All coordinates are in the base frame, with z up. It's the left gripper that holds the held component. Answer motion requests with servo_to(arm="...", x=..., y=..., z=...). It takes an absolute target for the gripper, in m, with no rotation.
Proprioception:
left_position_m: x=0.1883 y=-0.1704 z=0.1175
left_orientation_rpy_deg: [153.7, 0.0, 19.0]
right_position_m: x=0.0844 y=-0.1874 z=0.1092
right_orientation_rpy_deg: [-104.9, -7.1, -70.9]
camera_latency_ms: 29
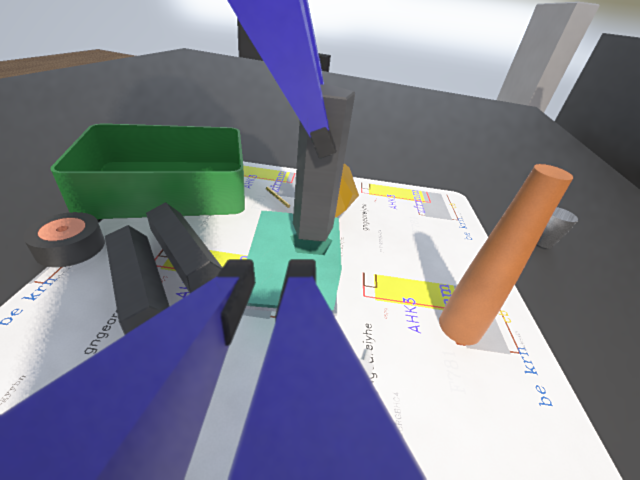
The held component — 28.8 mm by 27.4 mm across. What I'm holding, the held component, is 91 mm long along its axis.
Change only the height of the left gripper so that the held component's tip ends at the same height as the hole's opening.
servo_to(arm="left", x=0.1883, y=-0.1704, z=0.1074)

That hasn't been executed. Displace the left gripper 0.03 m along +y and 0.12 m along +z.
servo_to(arm="left", x=0.1883, y=-0.1404, z=0.2375)
